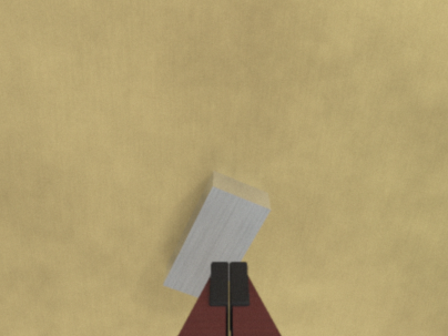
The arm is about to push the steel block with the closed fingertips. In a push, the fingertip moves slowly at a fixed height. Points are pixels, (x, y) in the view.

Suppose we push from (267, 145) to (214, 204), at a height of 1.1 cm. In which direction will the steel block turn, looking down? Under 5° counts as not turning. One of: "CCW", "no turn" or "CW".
CCW
